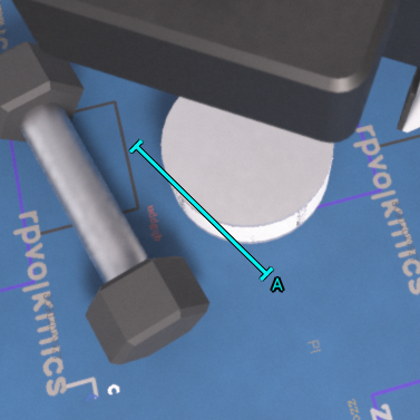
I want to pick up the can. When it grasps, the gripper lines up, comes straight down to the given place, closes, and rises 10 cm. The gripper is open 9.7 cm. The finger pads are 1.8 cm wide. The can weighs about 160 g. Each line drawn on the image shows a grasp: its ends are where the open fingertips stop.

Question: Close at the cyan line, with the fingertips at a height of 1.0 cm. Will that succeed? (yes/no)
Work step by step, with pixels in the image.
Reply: Open fingertips: (136, 146) and (266, 273)
Way in: clear.
The fingers overlap it by 2.5 cm from their tips.
They meet a corner or a slope.
That's too steep for friction to hold.
Answer: no
